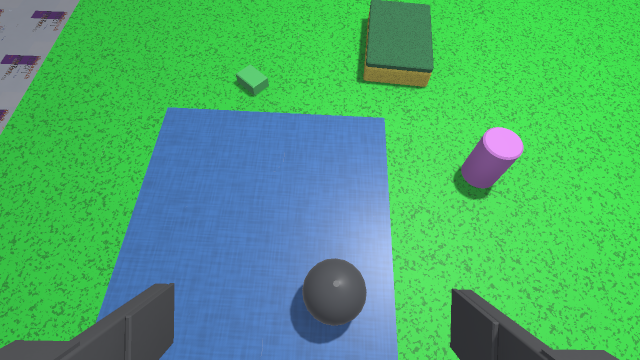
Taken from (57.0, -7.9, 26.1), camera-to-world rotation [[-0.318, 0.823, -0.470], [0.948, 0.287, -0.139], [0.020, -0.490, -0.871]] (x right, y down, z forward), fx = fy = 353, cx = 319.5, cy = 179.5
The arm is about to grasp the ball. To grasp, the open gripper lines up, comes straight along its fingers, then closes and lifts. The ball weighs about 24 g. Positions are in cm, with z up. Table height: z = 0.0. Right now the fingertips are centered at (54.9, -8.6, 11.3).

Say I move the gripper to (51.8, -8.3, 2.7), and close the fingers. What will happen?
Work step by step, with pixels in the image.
Open fingertips: (249, 287) and (417, 291)
Their height above the table: 2.7 cm
Way in: clear.
The fingers overlap it by 1.6 cm from their tips.
Width at the pads: 3.9 cm
Once gripped, the pads press on it about 15° from head-on.
Weight: about 24 g
Center of mass: (334, 291)
The pads can hold that.
Answer: It's held firmly, and lifts cleanly.

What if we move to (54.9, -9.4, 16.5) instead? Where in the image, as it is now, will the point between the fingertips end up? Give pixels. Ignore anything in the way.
(287, 276)

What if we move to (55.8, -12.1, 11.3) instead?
(222, 309)

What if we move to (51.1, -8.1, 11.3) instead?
(352, 232)
